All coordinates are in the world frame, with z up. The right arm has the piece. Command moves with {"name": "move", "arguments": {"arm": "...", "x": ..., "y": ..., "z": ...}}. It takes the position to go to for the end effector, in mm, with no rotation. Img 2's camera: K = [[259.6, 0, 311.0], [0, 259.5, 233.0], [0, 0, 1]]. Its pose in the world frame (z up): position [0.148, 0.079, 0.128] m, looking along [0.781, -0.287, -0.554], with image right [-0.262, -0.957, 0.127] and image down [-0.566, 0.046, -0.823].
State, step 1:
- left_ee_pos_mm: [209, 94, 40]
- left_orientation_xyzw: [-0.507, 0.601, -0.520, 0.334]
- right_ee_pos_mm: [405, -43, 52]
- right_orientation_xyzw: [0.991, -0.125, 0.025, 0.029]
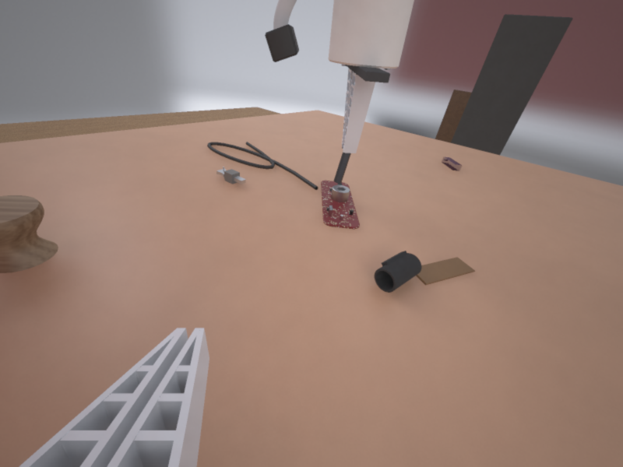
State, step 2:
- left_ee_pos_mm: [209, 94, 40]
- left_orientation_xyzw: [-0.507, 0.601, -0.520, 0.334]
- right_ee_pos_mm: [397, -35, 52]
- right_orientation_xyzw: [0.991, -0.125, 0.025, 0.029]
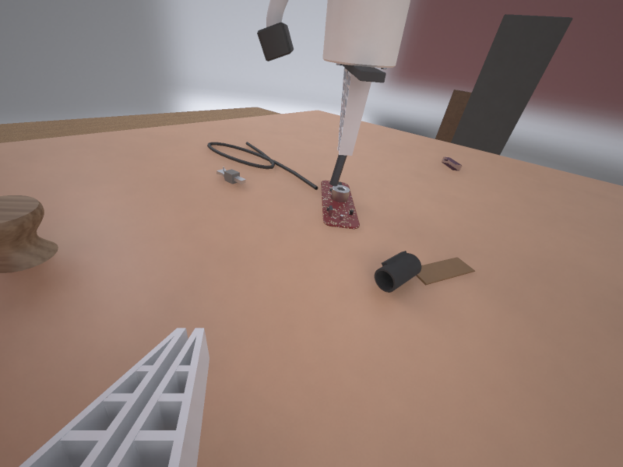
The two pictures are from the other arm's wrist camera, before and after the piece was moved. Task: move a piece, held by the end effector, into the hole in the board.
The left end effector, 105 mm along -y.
{"name": "move", "arguments": {"arm": "left", "x": 209, "y": -11, "z": 40}}
